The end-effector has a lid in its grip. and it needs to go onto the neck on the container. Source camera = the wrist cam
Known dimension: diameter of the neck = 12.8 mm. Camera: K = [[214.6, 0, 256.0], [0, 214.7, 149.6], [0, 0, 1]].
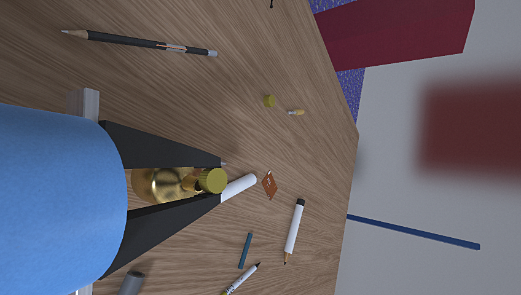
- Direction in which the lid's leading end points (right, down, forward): [-0.72, 0.05, 0.69]
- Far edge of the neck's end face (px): (205, 186)
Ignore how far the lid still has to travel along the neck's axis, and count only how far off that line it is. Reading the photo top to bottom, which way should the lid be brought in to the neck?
Toward the bottom
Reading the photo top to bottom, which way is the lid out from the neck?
Toward the top
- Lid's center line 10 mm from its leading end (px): (216, 180)
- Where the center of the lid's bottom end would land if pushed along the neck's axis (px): (201, 178)
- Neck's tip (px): (199, 185)
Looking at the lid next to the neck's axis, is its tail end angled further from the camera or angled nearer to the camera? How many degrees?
9 degrees nearer
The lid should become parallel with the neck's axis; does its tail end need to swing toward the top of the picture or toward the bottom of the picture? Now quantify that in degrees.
4 degrees down
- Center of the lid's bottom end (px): (209, 180)
